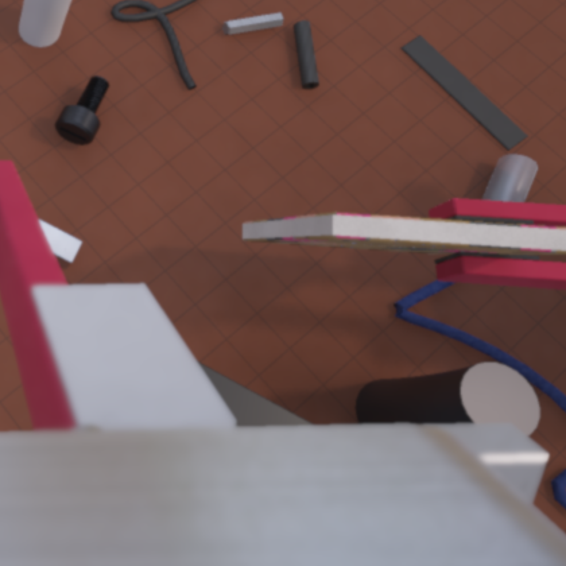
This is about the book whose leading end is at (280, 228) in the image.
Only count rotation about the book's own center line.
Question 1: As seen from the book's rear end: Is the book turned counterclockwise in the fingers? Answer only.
yes

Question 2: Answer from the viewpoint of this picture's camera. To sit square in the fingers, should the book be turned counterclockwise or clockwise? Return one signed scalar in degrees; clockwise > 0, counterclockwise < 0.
-13

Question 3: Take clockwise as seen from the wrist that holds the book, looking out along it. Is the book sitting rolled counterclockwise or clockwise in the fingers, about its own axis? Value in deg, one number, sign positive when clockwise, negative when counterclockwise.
-13

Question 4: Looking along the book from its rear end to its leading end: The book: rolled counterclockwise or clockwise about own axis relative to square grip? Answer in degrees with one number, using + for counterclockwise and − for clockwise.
13
